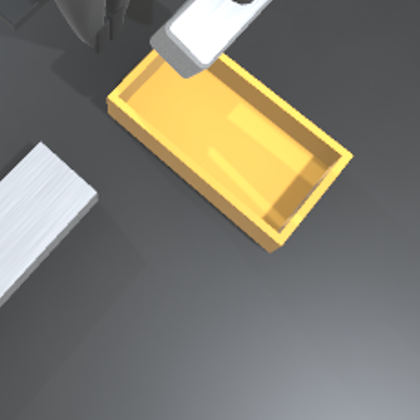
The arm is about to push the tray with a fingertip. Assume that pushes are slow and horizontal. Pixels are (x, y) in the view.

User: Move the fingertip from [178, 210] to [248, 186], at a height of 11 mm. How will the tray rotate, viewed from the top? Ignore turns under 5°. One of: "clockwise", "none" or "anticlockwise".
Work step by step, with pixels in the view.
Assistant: In the view, it goes mostly right.
The center of mass is at [223, 135].
The push's line passes below the center of mass.
Pushing right, below the center of mass, turns it counterclockwise.
Answer: anticlockwise
